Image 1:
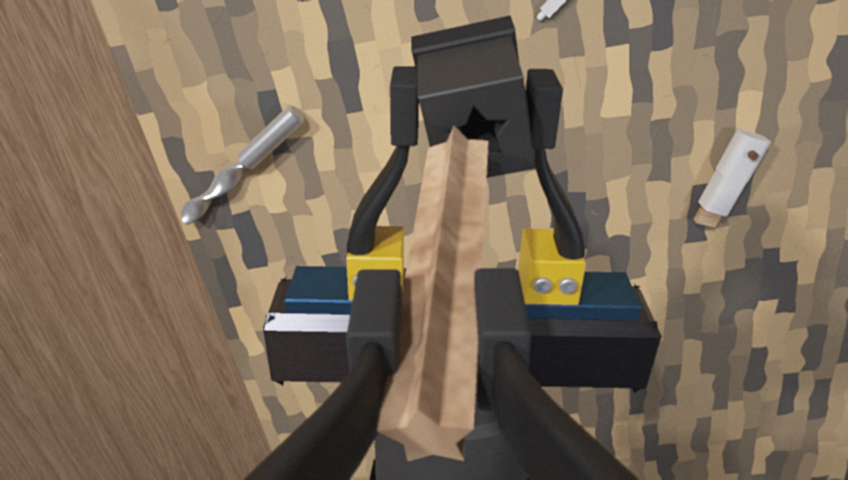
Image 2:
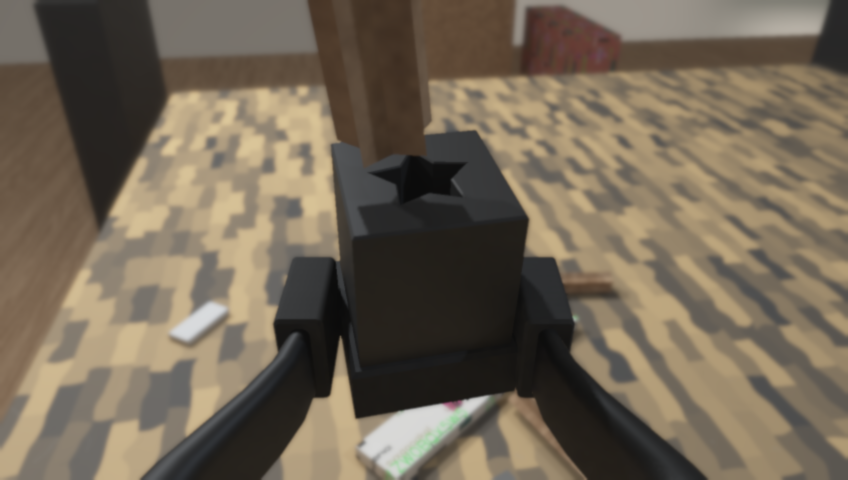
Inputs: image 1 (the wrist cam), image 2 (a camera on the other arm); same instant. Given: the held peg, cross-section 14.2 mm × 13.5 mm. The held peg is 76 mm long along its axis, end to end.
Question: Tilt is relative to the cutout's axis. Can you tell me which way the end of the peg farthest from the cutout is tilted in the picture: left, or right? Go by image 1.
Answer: Left

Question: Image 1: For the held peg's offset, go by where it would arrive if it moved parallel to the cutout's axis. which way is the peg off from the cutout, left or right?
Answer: left

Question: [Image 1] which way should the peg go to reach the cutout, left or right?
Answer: right

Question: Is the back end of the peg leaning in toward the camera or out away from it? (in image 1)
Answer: away

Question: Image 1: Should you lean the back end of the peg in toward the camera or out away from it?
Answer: toward

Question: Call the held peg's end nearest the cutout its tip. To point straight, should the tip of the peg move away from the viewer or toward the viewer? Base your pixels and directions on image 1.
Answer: away
